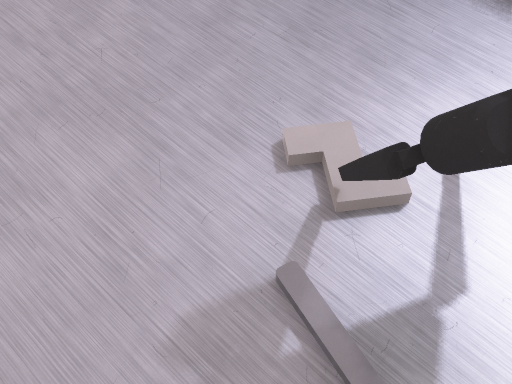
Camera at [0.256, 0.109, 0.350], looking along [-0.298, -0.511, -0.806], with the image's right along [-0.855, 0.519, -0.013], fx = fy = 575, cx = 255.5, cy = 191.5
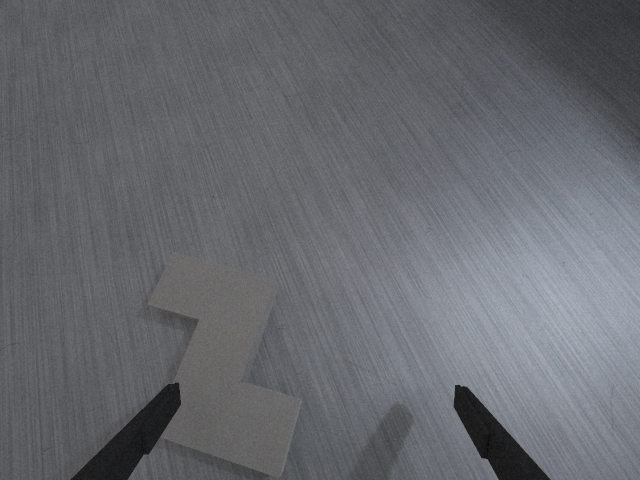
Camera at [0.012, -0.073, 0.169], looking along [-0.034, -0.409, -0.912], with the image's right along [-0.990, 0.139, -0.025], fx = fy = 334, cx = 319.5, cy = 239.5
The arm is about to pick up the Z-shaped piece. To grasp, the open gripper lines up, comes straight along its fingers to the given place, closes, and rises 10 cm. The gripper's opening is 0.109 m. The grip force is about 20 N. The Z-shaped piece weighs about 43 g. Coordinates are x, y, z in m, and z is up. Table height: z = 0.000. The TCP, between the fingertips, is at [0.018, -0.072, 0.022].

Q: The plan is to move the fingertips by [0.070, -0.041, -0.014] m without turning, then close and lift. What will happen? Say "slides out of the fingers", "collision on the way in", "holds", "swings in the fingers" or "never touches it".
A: holds
